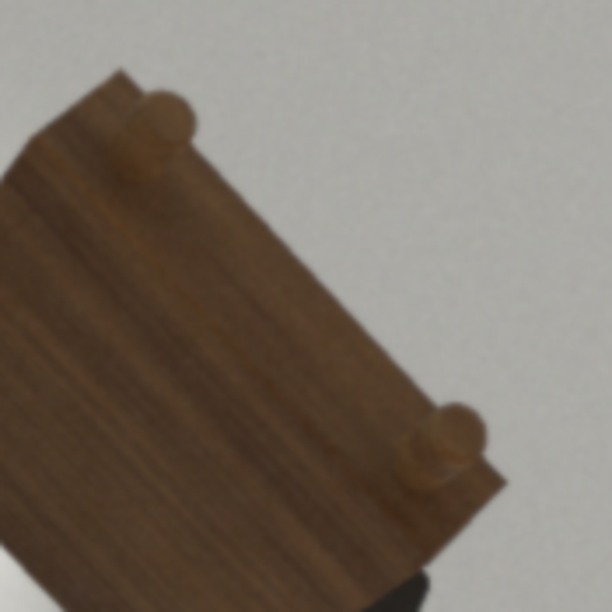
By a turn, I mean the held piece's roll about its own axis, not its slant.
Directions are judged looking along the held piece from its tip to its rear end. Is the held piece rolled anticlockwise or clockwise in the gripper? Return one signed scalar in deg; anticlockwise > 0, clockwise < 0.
-19
